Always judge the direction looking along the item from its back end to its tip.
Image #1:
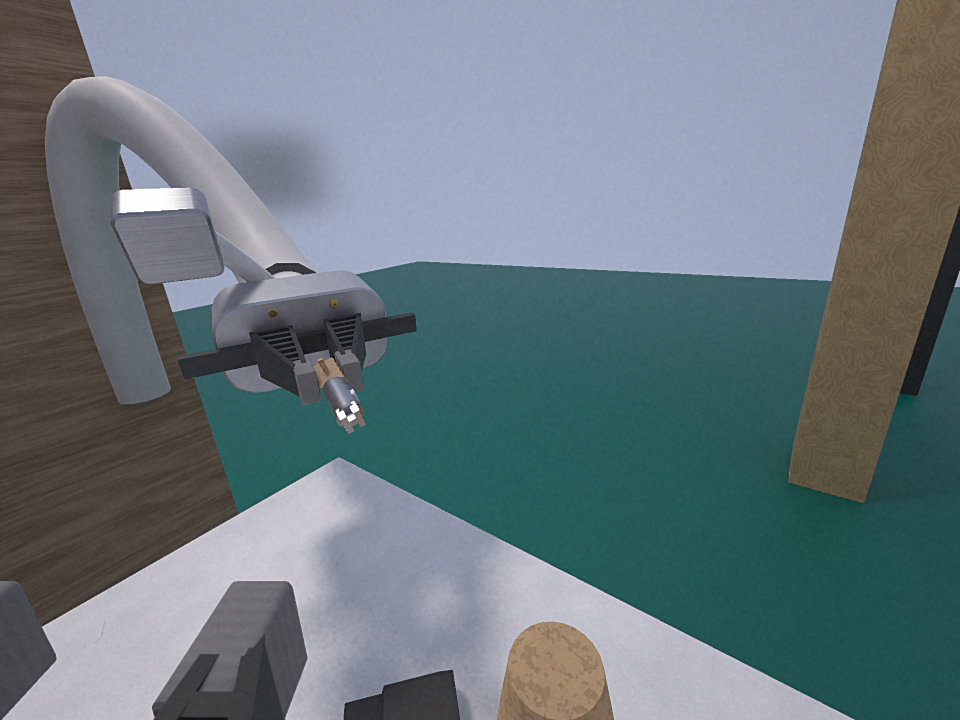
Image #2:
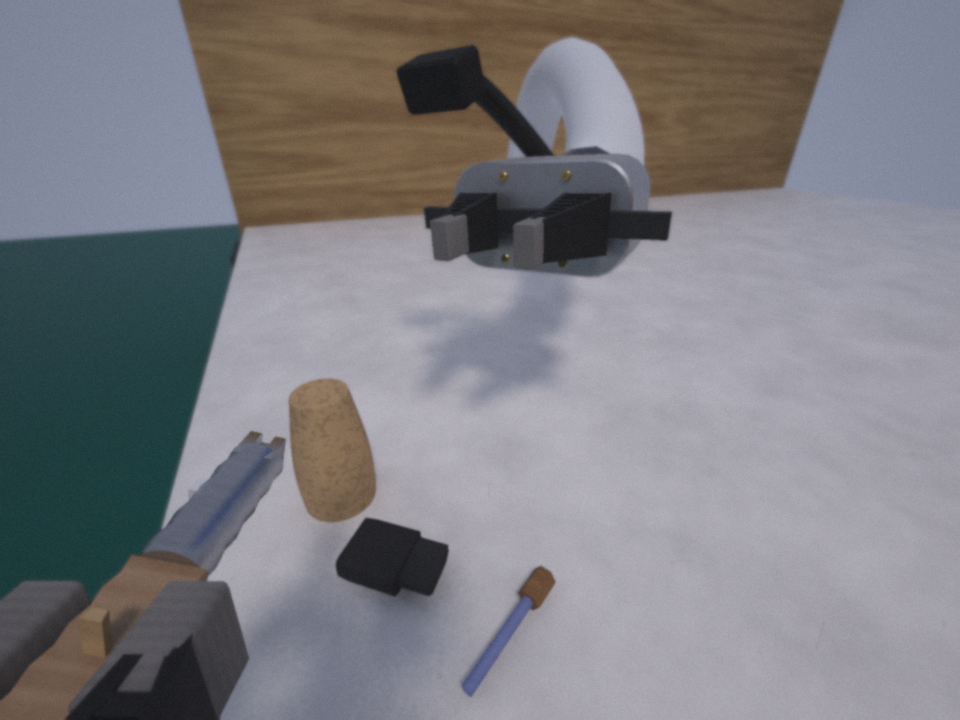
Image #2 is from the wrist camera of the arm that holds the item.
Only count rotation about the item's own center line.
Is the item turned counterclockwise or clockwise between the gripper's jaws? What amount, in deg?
Clockwise, 15°
